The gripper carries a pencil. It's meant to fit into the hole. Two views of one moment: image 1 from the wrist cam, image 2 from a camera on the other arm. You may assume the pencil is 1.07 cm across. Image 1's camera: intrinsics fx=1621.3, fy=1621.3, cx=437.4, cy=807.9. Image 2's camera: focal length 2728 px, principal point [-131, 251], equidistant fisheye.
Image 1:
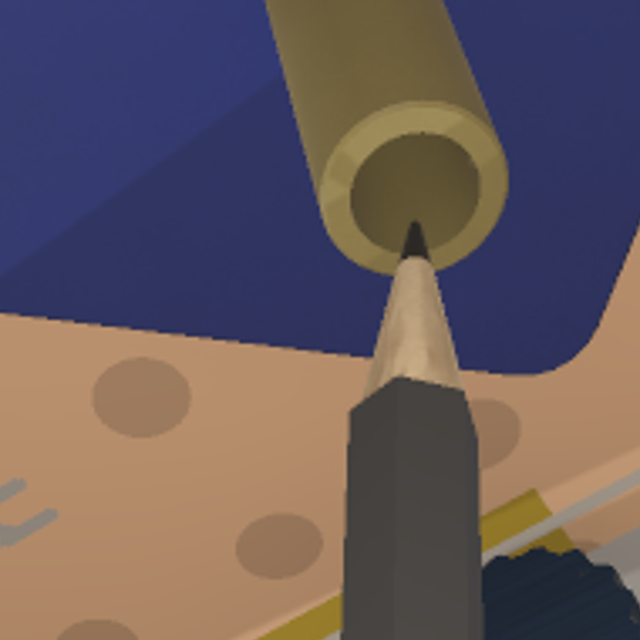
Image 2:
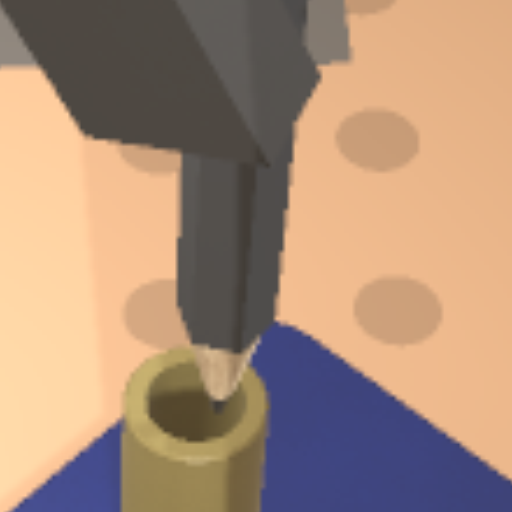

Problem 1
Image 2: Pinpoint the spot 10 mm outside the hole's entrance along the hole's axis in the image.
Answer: [198, 346]
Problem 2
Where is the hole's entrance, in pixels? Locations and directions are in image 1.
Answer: [415, 195]
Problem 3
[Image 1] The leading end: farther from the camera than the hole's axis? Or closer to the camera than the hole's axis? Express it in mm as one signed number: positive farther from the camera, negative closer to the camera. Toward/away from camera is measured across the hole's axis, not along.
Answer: +2.7
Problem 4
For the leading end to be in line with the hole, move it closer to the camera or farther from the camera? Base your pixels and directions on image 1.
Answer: closer
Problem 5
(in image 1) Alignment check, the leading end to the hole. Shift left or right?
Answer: right
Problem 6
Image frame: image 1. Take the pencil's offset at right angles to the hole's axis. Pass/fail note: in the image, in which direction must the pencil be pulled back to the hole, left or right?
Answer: Right
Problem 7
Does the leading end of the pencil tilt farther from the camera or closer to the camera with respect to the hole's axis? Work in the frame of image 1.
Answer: closer
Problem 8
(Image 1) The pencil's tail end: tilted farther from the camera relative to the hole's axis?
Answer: yes
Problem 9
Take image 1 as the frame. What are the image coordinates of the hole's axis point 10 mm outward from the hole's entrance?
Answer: [437, 261]
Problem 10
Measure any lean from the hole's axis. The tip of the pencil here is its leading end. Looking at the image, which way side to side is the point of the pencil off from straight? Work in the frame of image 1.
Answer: Right
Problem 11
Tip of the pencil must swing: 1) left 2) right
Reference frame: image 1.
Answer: 1
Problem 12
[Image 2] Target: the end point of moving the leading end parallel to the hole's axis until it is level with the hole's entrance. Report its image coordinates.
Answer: [218, 411]
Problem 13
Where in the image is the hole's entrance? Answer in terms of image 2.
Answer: [196, 401]
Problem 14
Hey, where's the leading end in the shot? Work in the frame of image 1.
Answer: [415, 226]
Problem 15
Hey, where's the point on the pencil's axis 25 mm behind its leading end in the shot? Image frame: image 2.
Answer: [225, 308]
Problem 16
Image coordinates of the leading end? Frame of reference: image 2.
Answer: [218, 409]
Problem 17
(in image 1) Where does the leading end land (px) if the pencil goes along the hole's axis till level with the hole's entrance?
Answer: [414, 224]
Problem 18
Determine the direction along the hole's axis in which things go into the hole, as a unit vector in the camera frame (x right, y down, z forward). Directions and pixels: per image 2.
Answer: [0.06, 0.65, 0.76]
